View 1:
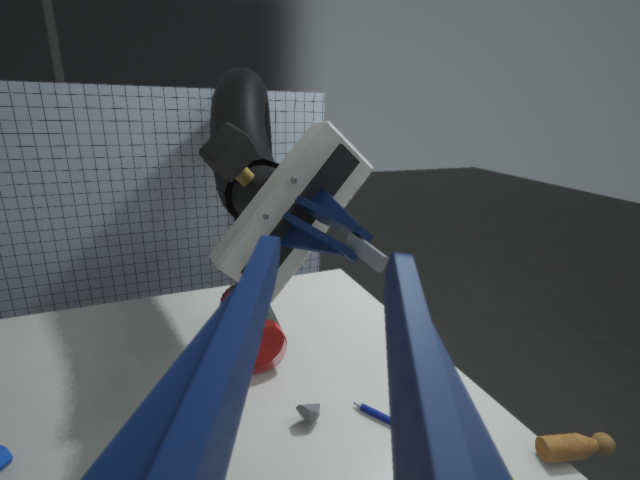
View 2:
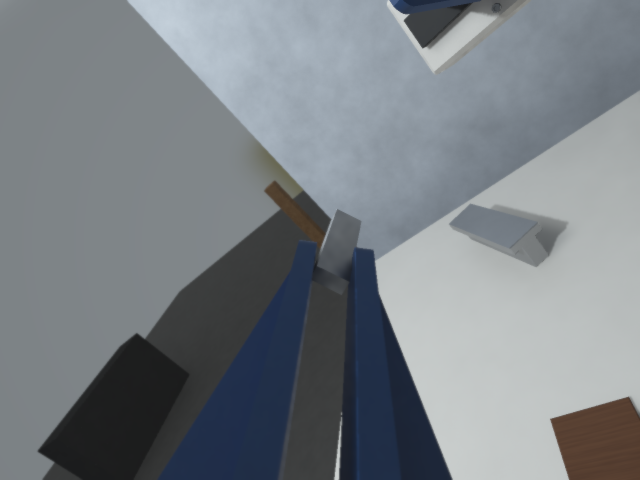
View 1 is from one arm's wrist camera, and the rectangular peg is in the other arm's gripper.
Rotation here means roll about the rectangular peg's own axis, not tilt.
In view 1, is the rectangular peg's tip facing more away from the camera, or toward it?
Toward
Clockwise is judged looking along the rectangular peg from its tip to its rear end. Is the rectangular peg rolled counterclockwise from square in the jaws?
Yes
